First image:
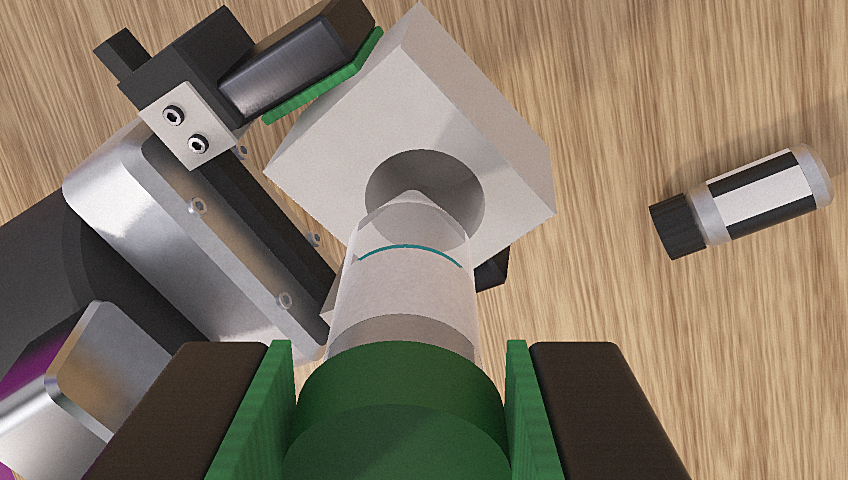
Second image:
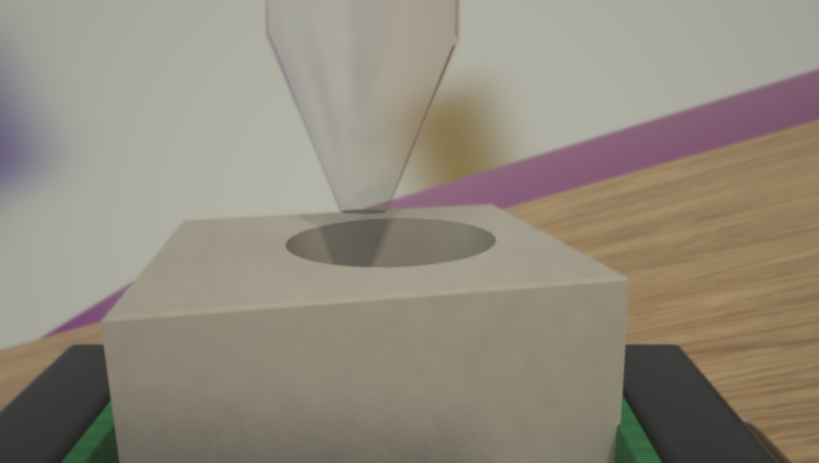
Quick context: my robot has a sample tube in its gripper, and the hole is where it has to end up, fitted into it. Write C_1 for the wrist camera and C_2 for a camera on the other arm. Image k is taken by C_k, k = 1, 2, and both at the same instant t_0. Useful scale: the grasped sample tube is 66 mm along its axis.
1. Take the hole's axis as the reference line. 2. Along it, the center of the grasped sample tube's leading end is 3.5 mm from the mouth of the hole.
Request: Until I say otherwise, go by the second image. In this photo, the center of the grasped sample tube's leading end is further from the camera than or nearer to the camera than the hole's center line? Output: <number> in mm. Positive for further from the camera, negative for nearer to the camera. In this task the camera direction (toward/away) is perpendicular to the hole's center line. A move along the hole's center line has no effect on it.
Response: -0.2

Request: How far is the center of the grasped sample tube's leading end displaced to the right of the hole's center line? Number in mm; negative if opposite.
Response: -3.2

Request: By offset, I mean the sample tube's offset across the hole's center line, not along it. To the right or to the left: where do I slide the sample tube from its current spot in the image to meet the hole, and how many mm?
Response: To the right, 3.2 mm

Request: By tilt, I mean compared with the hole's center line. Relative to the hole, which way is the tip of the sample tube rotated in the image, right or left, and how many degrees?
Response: Left, 2 degrees

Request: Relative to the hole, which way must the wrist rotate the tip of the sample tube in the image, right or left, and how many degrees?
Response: Right, 2 degrees

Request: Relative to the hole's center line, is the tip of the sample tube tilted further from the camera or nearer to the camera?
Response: nearer

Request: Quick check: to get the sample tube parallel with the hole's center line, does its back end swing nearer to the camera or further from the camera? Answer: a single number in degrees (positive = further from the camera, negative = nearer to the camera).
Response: -5
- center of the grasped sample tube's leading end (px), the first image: [412, 201]
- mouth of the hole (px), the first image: [424, 204]
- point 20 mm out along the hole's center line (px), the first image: [413, 260]
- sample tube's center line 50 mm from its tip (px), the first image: [402, 381]
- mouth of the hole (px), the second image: [391, 238]
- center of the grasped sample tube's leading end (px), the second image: [363, 211]
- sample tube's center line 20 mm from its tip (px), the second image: [363, 38]
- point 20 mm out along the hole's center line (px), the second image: [386, 67]
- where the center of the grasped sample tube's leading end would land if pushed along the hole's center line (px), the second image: [364, 240]
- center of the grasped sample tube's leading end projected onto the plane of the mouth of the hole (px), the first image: [414, 193]

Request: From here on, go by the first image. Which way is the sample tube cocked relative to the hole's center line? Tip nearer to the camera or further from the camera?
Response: further

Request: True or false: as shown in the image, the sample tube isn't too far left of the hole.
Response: False

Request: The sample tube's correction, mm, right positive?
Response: 2.5 mm

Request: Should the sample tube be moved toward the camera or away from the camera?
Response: away from the camera

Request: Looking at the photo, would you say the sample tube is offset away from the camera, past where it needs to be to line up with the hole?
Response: No
